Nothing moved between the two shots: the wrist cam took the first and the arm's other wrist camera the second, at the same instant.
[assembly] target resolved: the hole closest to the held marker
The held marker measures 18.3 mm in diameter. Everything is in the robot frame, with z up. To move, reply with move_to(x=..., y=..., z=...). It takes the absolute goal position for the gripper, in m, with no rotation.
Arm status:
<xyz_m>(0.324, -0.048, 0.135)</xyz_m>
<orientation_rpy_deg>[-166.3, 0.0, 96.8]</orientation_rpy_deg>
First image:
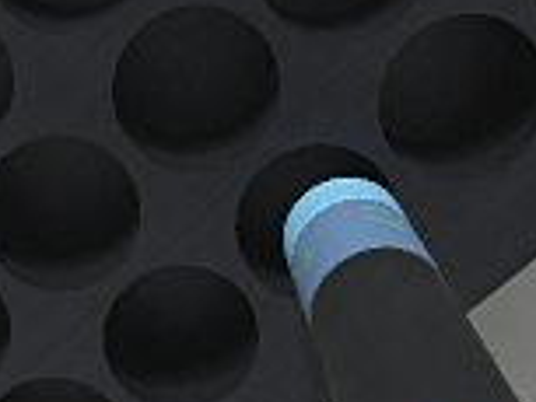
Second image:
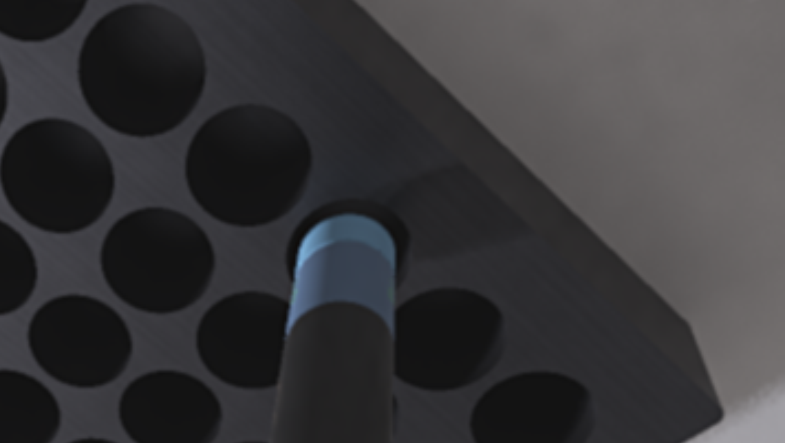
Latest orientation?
[-166.3, 0.0, 96.8]
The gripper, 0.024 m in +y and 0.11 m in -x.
move_to(x=0.214, y=-0.024, z=0.135)
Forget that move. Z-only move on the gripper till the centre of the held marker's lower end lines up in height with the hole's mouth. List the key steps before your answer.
Now at (0.324, -0.048, 0.135)
Move by (0.000, 0.000, -0.006)
x: 0.324 + 0.000 = 0.324
y: -0.048 + 0.000 = -0.048
z: 0.135 - 0.006 = 0.129
Answer: move_to(x=0.324, y=-0.048, z=0.129)
